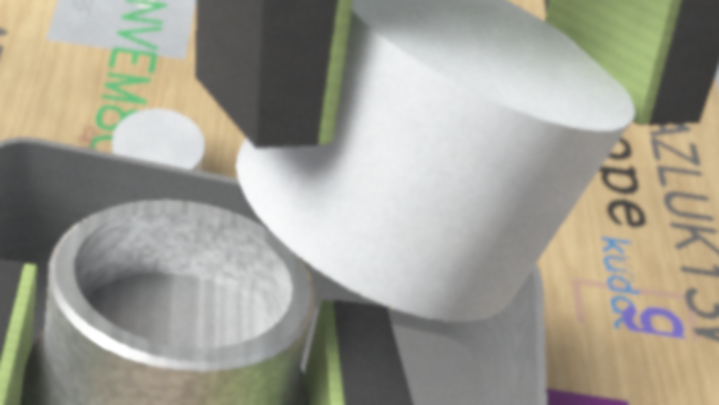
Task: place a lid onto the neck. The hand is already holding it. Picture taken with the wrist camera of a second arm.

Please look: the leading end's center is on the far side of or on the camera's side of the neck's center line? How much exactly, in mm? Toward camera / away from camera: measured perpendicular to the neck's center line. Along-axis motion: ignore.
far side, 10.8 mm

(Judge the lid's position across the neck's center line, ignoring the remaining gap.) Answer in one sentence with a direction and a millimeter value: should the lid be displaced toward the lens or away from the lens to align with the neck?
It should be displaced 10.8 mm toward the lens.

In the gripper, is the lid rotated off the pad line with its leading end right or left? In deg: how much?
left, 14°

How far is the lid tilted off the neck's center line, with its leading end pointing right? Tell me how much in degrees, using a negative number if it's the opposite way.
-14

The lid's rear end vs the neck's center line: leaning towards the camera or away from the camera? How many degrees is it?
away, 4°
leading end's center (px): (375, 217)
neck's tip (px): (183, 273)
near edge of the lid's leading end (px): (372, 302)
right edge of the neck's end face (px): (309, 300)
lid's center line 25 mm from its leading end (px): (466, 58)
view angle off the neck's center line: 53°
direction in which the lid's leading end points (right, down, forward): [-0.35, 0.82, 0.46]
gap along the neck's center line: 7.4 mm
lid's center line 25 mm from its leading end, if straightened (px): (416, 48)
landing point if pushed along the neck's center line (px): (363, 262)
